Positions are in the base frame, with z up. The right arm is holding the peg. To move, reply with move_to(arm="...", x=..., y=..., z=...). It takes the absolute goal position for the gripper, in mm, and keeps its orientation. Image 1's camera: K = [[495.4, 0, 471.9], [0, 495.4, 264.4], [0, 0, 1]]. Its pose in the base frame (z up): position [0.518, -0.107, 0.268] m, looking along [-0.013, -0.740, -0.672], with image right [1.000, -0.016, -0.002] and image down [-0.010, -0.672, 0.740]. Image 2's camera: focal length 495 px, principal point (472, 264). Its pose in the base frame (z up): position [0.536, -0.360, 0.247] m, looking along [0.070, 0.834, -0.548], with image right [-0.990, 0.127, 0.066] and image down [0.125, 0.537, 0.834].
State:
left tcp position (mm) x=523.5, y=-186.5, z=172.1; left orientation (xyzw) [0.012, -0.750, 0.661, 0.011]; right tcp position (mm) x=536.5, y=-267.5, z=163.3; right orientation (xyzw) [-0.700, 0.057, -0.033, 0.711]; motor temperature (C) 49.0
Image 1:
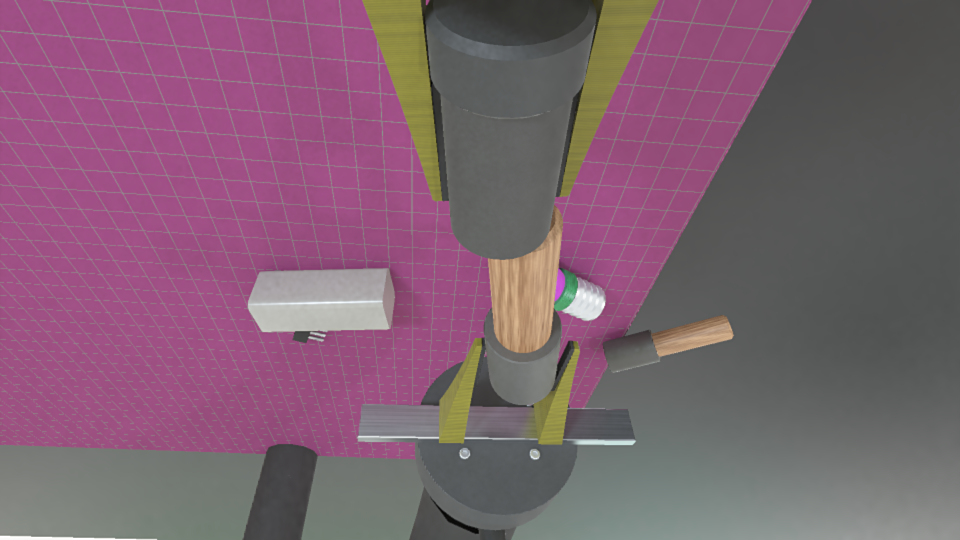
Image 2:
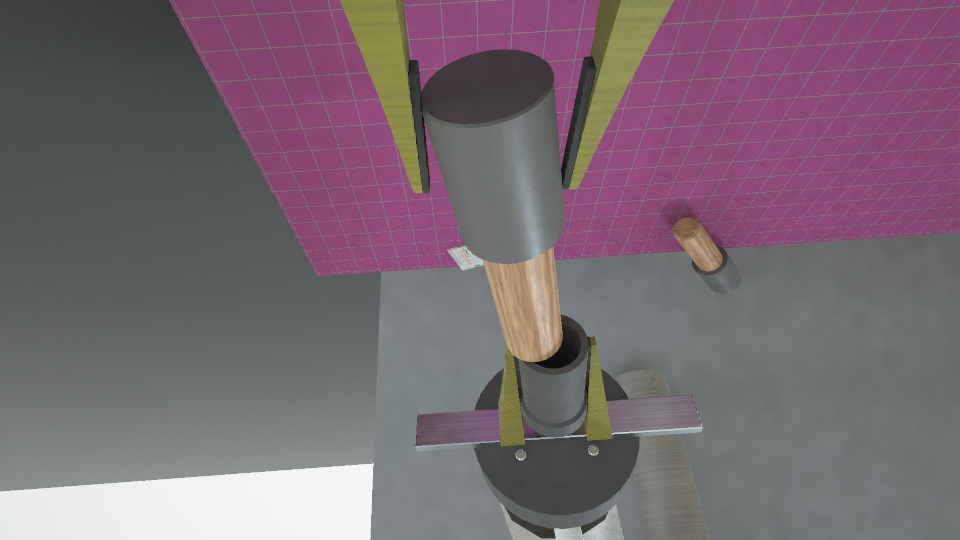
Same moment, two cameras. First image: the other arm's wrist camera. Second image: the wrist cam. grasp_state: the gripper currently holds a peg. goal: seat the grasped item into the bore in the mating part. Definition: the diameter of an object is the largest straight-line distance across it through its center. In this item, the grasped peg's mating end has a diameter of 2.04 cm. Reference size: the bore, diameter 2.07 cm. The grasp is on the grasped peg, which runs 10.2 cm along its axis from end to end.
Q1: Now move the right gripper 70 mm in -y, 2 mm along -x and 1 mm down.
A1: move_to(arm="right", x=534.5, y=-337.5, z=162.3)
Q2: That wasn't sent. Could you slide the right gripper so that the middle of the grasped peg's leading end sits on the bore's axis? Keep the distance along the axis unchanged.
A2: move_to(arm="right", x=530.4, y=-267.7, z=164.9)
